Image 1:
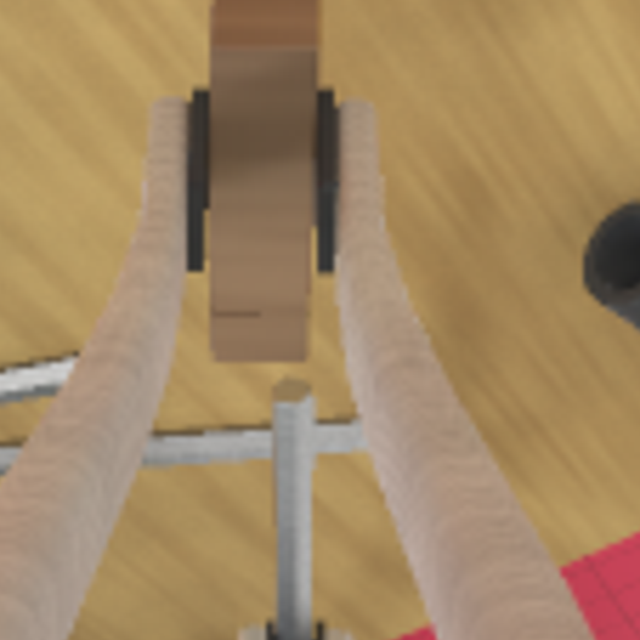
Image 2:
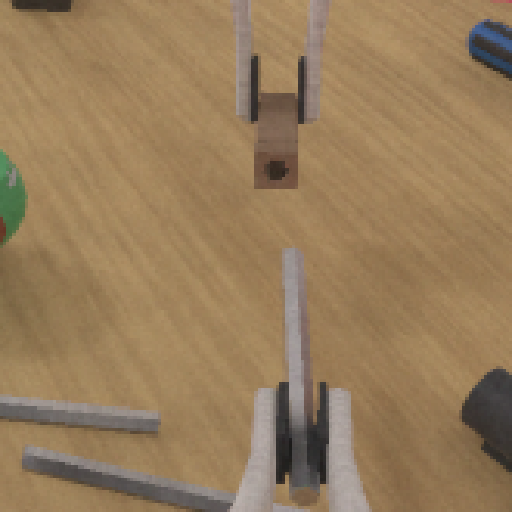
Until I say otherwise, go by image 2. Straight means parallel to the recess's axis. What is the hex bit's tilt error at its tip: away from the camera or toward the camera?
The tip is off by 2° toward the camera.

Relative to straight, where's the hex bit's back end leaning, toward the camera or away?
It's leaning away from the camera.

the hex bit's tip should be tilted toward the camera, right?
no

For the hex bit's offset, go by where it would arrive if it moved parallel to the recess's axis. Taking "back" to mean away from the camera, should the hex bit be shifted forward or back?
forward

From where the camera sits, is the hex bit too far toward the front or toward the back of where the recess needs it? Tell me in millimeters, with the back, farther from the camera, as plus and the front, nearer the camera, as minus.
+9.8 mm

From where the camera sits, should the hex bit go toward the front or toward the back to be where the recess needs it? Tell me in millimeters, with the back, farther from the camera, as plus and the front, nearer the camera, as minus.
-9.8 mm

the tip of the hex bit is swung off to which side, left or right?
left

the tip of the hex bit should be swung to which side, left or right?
right

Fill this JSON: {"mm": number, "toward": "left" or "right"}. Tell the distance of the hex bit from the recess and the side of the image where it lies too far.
{"mm": 3.4, "toward": "right"}

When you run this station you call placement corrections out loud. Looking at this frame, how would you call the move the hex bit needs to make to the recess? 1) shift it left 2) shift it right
1

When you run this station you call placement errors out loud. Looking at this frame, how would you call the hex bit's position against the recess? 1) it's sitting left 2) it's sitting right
2
